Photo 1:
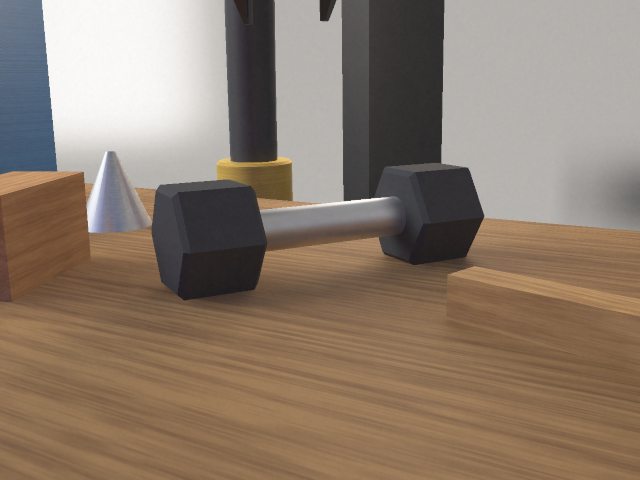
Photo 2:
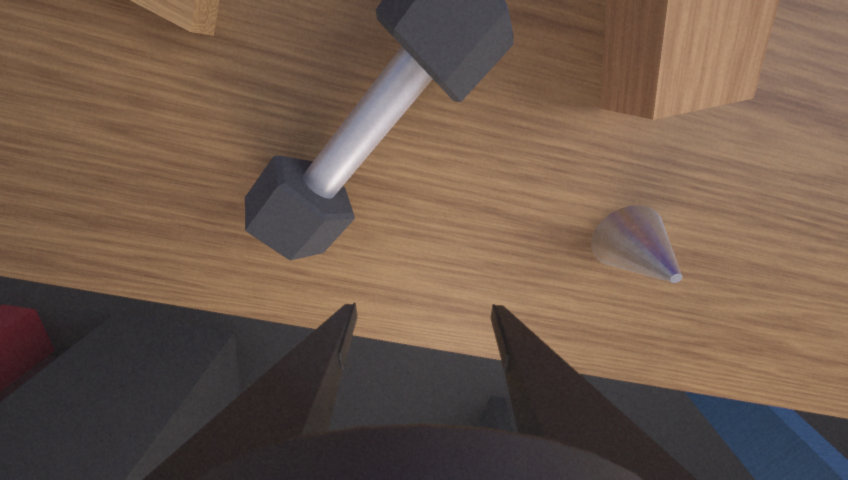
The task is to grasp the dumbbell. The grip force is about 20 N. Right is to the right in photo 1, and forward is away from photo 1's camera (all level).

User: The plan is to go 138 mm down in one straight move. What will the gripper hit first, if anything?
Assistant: Nothing
